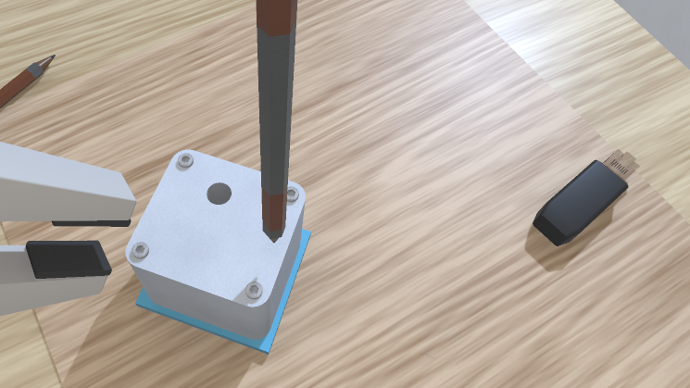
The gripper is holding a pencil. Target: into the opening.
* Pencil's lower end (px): (273, 241)
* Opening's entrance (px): (219, 193)
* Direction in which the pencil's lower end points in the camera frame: [-0.01, 0.51, 0.86]
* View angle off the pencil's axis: 22 degrees
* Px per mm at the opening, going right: 2.8
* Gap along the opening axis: 8.9 mm
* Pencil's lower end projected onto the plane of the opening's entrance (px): (273, 251)

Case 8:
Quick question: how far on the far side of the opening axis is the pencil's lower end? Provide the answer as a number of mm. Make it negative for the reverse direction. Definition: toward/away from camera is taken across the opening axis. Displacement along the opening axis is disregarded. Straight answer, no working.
-24.3

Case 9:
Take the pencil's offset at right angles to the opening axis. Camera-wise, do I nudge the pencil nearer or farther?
farther

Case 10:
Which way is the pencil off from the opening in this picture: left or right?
right

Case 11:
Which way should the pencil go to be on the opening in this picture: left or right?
left
